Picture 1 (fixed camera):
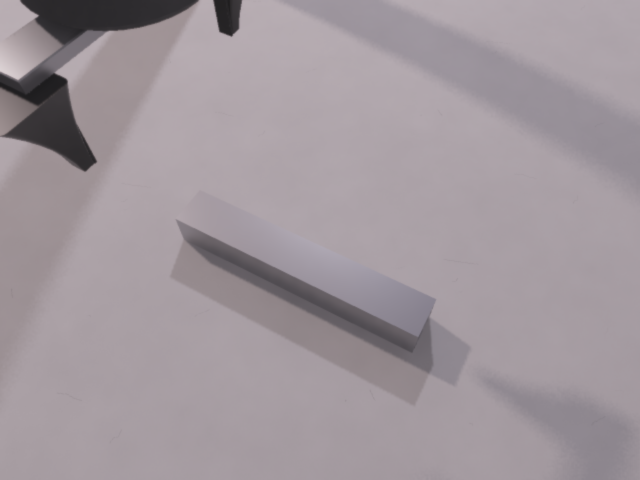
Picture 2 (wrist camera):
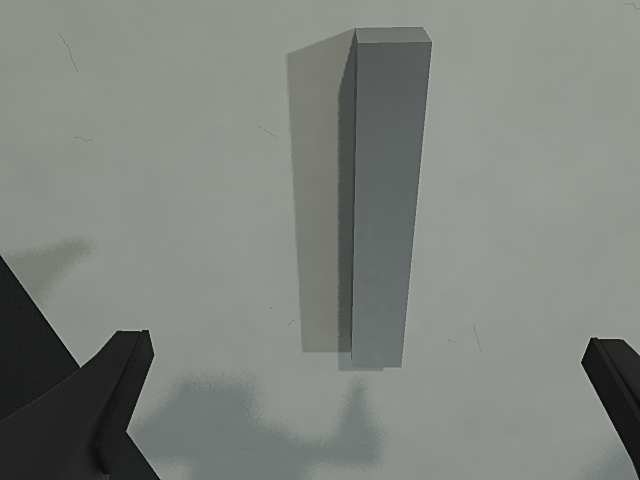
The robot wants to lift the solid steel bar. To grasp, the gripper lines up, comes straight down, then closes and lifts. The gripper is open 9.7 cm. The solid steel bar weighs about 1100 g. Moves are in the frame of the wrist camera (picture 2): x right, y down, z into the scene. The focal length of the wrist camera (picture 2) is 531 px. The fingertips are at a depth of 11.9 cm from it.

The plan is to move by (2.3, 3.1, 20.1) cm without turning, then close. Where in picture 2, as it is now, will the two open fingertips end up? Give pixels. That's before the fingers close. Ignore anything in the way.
(295, 329) and (456, 331)

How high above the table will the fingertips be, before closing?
0.6 cm

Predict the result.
It swings in the fingers, since they grip too far from its center of mass.
